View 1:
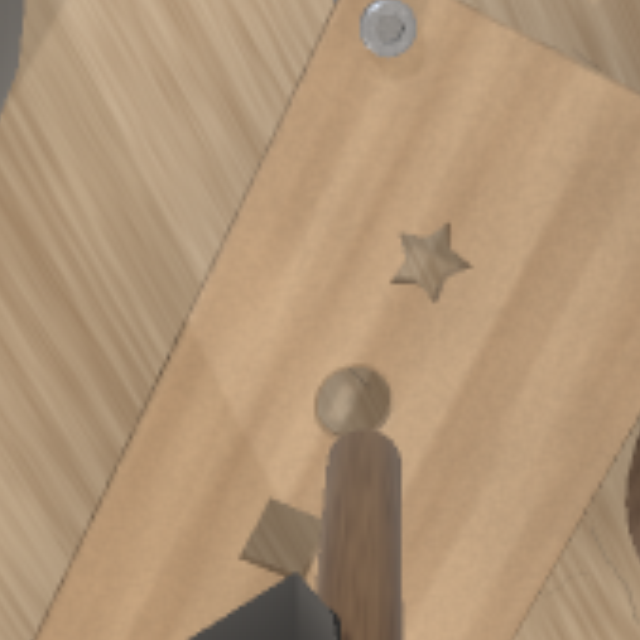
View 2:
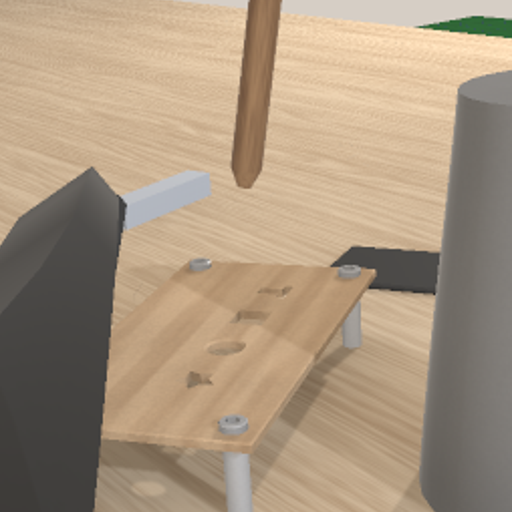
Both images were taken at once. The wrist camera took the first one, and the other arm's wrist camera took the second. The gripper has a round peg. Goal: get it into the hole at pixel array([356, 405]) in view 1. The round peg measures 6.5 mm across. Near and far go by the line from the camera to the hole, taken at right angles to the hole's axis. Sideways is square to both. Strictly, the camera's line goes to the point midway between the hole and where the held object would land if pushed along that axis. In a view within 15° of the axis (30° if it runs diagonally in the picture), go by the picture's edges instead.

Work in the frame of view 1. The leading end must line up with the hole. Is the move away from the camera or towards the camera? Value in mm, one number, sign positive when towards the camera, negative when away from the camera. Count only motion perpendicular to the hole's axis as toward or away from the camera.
-11.3
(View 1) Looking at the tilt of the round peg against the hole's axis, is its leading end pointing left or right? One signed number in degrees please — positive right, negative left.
10
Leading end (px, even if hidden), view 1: (364, 446)
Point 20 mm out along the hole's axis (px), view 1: (388, 469)
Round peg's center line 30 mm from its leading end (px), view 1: (358, 600)
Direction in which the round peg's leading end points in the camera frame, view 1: [0.05, -0.43, 0.90]
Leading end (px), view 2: (244, 186)
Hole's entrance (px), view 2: (224, 346)
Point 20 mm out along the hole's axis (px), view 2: (218, 262)
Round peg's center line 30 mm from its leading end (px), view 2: (261, 38)
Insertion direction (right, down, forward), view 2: [0.08, 0.93, 0.36]
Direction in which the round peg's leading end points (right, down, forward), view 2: [-0.10, 0.95, 0.31]
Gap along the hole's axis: 39.0 mm
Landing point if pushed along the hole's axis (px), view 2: (256, 360)
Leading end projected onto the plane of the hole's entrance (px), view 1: (303, 322)
